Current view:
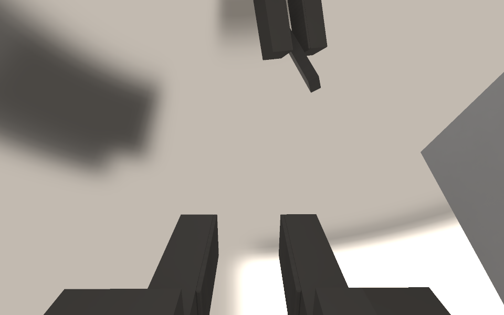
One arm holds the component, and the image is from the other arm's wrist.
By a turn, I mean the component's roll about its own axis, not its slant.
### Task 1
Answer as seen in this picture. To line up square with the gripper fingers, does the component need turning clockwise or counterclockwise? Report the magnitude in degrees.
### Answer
clockwise, 29°
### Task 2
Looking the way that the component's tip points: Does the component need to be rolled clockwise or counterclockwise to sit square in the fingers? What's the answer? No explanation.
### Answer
counterclockwise
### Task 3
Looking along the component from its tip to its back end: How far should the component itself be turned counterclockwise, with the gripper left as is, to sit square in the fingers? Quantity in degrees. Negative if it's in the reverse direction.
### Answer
-29
